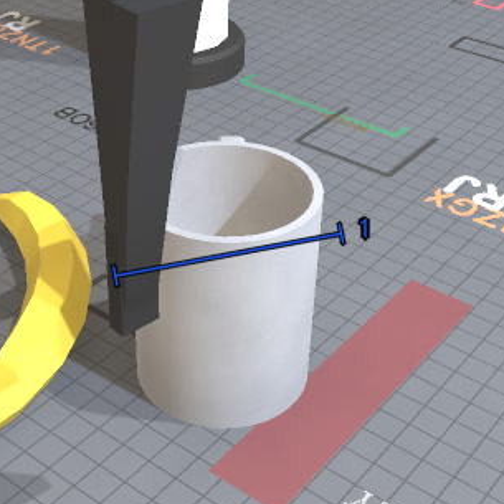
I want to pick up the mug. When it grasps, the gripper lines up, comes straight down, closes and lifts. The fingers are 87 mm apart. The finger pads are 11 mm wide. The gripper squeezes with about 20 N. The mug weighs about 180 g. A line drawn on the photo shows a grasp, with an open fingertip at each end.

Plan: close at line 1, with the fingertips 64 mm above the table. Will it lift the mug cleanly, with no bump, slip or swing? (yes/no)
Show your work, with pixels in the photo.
Open fingertips: [115, 275] and [341, 233]
Way in: clear.
The fingers overlap it by 22 mm from their tips.
Width at the pads: 68 mm
Once gripped, the pads press on it head-on.
Weight: about 180 g
Center of mass: [224, 284], 17 mm horizontally from the middle of where it's gripped
The pads can hold that.
Answer: yes
